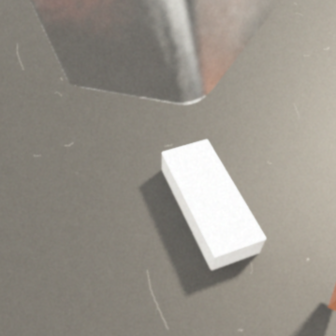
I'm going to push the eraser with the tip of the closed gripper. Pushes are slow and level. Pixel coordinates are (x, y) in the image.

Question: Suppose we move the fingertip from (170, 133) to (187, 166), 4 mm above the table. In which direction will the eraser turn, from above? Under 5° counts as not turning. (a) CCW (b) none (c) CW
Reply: b
